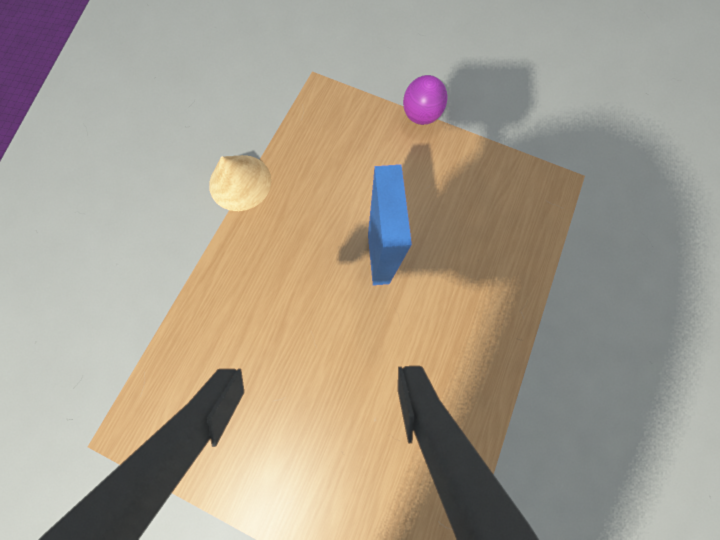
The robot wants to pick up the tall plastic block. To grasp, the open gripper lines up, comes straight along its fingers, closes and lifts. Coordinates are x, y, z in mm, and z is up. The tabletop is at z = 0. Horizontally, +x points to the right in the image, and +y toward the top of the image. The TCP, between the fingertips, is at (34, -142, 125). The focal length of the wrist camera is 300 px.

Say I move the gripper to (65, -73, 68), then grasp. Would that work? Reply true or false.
true

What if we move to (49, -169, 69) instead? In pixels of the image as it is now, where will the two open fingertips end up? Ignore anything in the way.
(301, 416) and (412, 414)

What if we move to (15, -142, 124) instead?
(196, 380) and (350, 377)

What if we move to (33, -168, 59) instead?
(277, 410) and (383, 408)

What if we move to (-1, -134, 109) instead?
(180, 358) and (317, 356)

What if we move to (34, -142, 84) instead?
(271, 370) and (388, 369)

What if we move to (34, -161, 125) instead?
(239, 430) and (399, 427)

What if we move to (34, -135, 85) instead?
(270, 357) and (387, 355)

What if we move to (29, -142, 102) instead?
(250, 373) and (380, 371)
